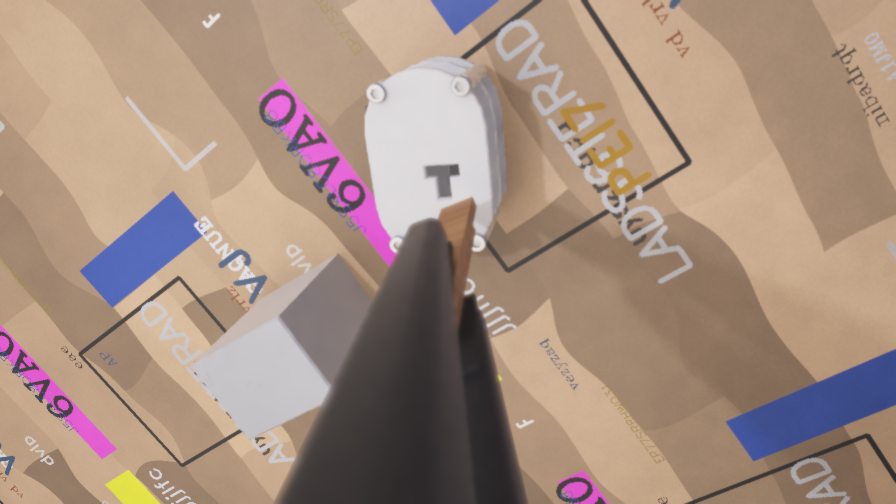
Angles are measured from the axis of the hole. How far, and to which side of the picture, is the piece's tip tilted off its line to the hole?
7° to the left
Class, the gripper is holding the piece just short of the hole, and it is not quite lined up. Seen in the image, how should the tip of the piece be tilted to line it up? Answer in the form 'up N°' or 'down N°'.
up 2°
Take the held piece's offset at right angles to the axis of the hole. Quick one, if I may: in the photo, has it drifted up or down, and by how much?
Down, 6.1 mm
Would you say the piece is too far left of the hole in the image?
No
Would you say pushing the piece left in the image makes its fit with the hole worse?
No
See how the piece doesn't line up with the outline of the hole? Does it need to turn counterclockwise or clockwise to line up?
clockwise
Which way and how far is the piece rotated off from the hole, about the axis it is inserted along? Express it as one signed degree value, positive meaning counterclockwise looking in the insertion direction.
+18°
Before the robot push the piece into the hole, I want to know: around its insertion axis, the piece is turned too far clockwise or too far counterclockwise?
Too far counterclockwise
